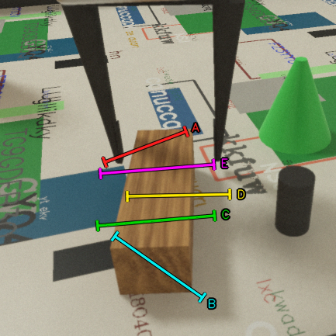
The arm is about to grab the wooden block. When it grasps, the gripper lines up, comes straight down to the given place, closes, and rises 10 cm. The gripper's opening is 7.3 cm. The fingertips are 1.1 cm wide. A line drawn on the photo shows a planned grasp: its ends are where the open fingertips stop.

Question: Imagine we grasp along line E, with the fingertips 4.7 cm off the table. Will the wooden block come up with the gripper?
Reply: No
